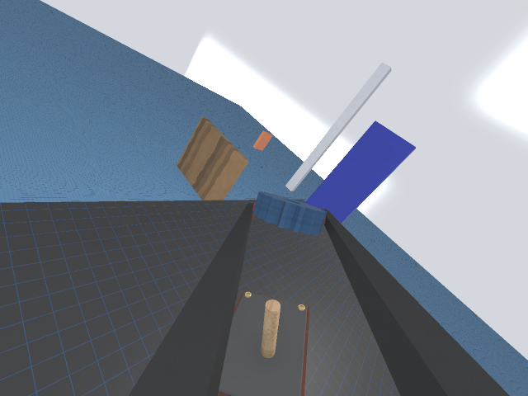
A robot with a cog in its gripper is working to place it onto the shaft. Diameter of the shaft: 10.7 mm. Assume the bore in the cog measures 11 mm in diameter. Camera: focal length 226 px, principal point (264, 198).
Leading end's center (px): (285, 222)
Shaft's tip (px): (272, 305)
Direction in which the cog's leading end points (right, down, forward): [-0.28, 0.96, 0.09]
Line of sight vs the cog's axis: 80.6°
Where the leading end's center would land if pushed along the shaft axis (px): (275, 310)
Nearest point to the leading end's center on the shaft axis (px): (282, 219)
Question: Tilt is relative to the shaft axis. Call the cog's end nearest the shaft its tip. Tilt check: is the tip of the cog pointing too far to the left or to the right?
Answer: left
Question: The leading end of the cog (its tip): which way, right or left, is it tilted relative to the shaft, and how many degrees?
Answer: Left, 10.4°
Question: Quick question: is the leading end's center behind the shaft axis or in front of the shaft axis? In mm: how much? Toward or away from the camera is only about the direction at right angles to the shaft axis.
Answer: In front, 4 mm
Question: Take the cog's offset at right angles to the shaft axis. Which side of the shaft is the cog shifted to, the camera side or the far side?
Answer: The camera side, 4 mm.
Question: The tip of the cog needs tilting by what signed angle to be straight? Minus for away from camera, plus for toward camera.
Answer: -14.6°
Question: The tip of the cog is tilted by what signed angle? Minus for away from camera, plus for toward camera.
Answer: +14.6°
